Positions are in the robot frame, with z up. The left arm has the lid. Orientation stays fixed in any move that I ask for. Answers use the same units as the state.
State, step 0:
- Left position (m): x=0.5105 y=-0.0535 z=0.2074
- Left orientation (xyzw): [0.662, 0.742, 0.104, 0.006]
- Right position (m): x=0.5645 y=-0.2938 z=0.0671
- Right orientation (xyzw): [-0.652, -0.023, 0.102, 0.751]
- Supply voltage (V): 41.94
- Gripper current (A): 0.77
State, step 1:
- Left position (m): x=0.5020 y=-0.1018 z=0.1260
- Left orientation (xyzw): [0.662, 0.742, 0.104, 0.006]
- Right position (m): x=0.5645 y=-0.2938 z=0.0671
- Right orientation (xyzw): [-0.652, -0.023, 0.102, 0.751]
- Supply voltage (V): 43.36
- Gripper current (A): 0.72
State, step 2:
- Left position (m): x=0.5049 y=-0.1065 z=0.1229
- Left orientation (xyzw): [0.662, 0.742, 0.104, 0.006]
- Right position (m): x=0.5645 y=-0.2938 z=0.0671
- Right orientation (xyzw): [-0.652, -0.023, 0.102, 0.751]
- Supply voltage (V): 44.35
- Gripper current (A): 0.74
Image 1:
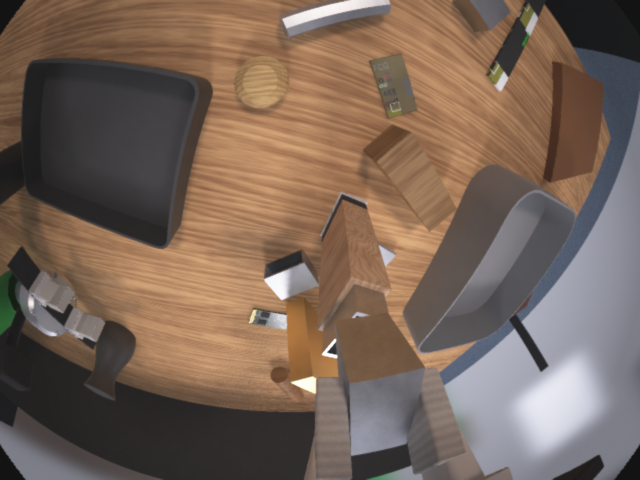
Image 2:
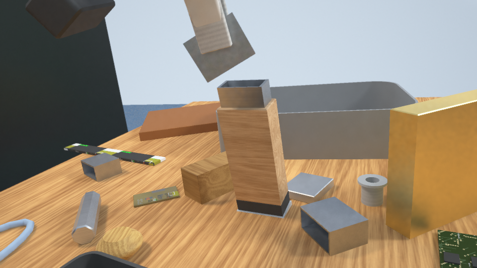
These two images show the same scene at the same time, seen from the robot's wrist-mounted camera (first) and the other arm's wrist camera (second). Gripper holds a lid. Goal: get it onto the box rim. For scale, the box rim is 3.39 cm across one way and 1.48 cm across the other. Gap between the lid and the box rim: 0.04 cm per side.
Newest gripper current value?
0.74 A
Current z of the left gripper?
0.1229 m
